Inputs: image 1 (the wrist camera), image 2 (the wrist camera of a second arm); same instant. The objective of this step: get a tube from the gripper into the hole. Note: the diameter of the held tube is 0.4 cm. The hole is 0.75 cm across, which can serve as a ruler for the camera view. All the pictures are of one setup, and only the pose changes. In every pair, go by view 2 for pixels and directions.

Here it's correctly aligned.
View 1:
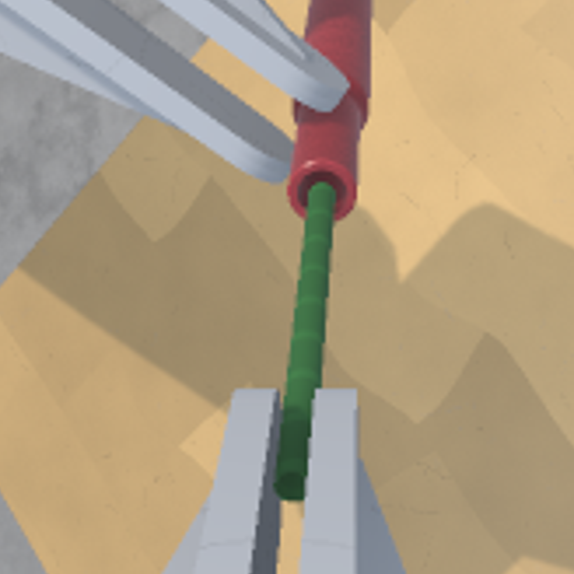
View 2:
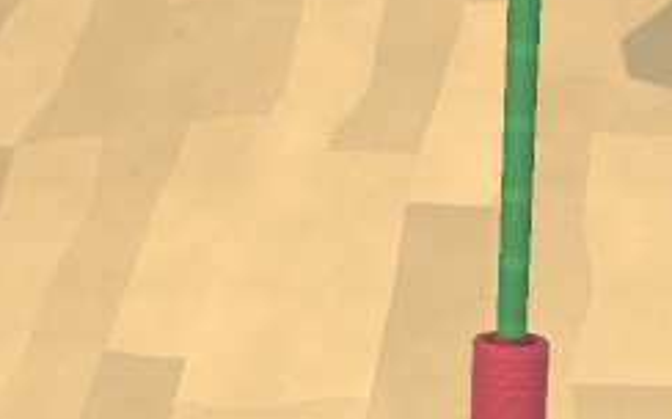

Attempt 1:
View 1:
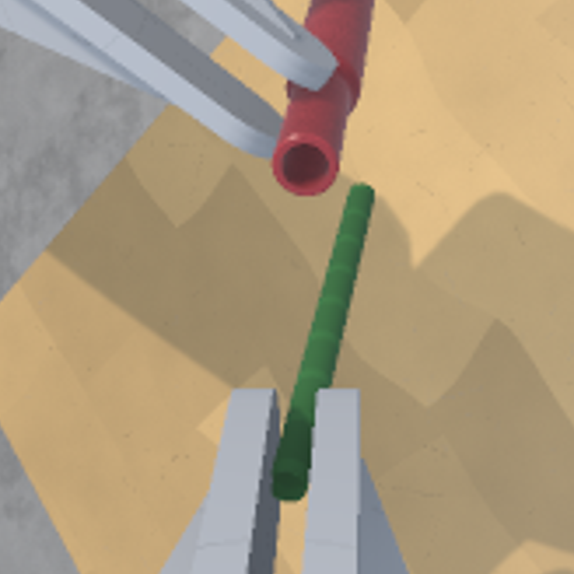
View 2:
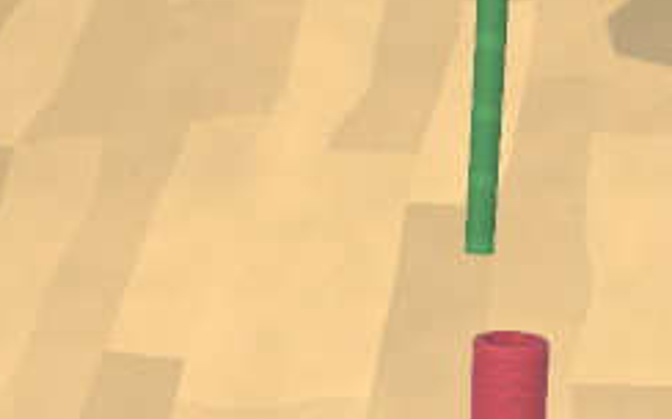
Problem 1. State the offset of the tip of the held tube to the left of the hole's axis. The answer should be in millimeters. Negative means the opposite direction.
5

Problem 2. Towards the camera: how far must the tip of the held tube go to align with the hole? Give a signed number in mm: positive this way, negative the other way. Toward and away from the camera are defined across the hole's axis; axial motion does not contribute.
8

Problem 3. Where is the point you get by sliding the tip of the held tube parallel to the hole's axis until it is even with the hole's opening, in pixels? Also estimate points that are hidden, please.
(477, 324)
